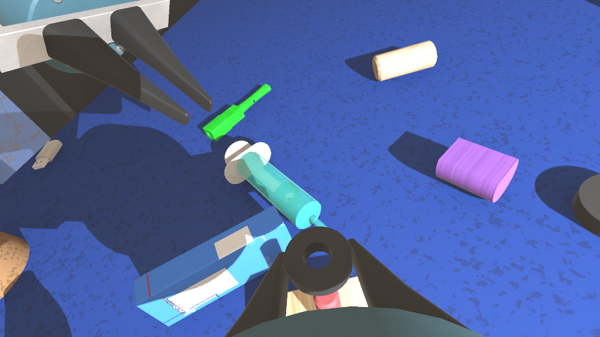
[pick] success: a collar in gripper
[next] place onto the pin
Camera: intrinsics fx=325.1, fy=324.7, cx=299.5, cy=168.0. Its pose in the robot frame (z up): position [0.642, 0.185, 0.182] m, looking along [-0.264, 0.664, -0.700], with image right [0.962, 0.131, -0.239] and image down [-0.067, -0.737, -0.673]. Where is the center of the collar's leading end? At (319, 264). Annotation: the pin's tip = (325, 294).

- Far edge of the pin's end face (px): (323, 285)
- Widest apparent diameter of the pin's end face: 20 px
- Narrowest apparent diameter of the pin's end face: 19 px
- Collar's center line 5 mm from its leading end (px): (318, 257)
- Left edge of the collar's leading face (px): (287, 272)
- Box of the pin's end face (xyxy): [315, 285, 335, 304]
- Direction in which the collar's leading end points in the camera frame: [0.17, 0.69, 0.70]
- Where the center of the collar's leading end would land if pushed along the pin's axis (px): (322, 275)
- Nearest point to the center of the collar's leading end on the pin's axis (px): (322, 283)
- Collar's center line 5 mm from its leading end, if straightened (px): (318, 257)

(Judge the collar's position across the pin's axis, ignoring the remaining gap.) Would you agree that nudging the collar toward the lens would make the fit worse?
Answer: No

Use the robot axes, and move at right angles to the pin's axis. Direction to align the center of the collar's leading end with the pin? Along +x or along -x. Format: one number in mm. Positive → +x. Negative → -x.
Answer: 2.0

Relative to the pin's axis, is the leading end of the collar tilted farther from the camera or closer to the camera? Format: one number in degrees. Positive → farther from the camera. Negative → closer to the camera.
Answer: 0

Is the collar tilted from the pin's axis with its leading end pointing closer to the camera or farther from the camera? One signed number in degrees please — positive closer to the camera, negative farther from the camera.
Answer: 0

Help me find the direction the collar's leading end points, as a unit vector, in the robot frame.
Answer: [-0.07, -0.02, -1.00]

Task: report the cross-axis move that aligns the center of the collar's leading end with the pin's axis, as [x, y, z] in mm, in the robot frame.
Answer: [2.0, -8.2, 0.0]
